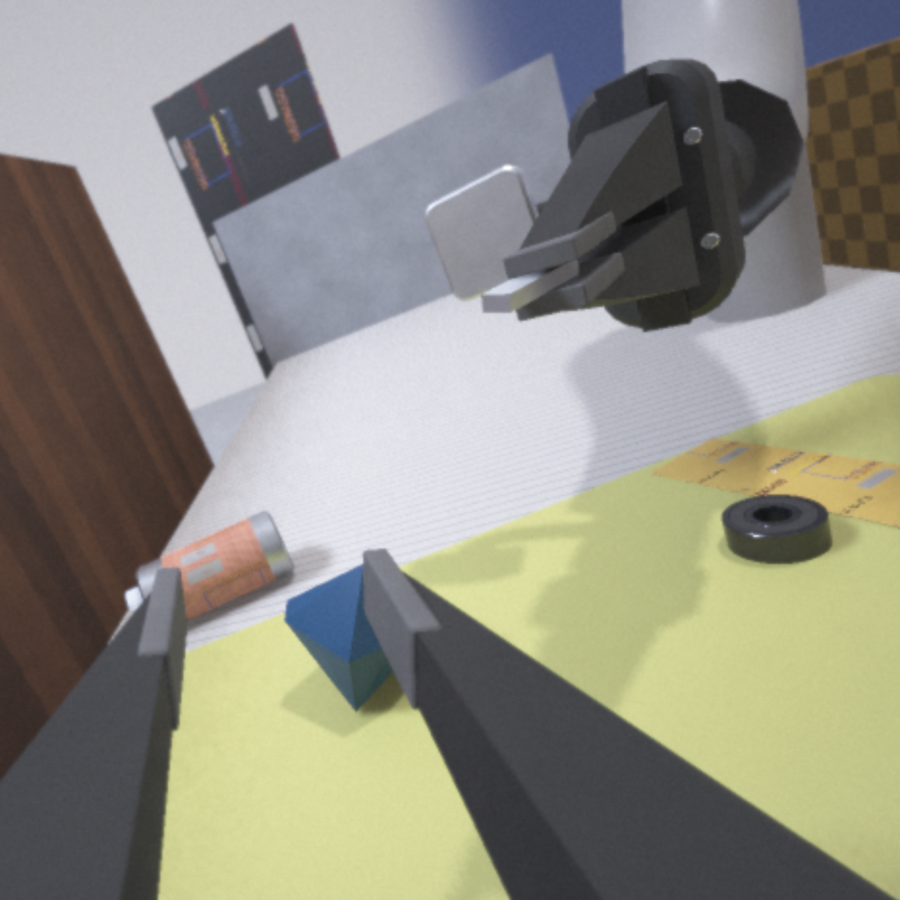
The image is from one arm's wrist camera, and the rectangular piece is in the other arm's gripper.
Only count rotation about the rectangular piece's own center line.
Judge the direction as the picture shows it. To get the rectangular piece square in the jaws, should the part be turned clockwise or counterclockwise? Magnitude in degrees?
11° counterclockwise
